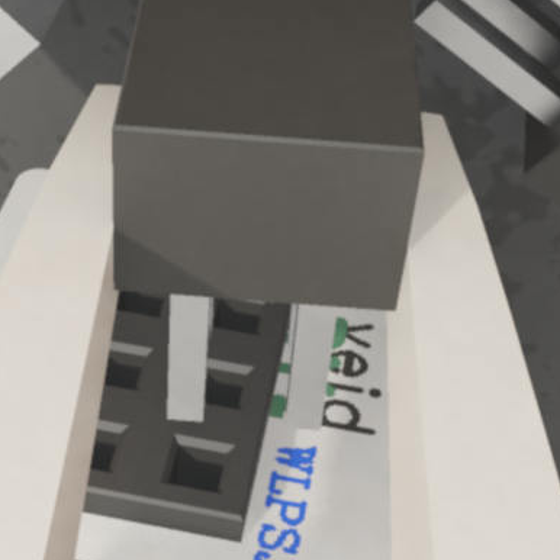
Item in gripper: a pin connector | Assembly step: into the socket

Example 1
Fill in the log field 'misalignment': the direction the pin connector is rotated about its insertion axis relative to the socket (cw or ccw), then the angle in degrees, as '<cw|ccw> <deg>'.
ccw 7

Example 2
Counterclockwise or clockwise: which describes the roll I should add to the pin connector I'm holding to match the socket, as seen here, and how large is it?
Clockwise, 7°.

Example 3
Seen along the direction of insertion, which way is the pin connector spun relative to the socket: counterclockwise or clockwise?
It's spun counterclockwise.

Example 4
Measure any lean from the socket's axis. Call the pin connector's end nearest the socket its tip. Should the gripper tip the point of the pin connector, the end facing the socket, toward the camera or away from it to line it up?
Away from it

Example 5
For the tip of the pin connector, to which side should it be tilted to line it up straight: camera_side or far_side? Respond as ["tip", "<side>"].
["tip", "far_side"]

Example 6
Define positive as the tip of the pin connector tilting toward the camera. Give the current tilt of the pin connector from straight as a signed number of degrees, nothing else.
2

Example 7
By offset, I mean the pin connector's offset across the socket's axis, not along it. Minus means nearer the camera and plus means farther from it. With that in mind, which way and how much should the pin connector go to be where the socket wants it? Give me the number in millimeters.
+1.5 mm

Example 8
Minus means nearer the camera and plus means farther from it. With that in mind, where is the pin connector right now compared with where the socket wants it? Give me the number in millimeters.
-1.5 mm

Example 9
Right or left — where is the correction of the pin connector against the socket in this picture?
Left
